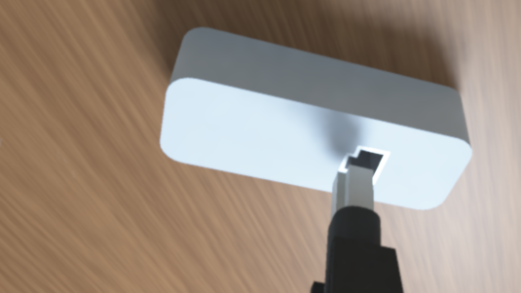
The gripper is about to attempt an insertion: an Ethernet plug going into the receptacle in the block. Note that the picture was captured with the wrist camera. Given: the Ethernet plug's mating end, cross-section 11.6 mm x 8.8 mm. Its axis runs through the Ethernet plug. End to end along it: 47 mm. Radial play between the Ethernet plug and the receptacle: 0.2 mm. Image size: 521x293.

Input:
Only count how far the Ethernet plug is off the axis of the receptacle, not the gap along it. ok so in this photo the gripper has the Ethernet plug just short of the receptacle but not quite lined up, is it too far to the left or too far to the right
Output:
too far to the left
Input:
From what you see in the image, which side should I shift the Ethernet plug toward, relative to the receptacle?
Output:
The right
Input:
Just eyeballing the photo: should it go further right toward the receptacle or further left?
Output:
It should go further right.
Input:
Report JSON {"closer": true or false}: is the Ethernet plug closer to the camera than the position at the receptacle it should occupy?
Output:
{"closer": true}
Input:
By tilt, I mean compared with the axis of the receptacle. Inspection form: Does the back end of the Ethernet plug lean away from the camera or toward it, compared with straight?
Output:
The back end leans 2.0° toward the camera.
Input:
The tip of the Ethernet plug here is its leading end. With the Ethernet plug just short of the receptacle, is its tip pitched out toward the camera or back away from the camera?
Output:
Back away from the camera
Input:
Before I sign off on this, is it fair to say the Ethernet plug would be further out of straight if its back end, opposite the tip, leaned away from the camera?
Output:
No
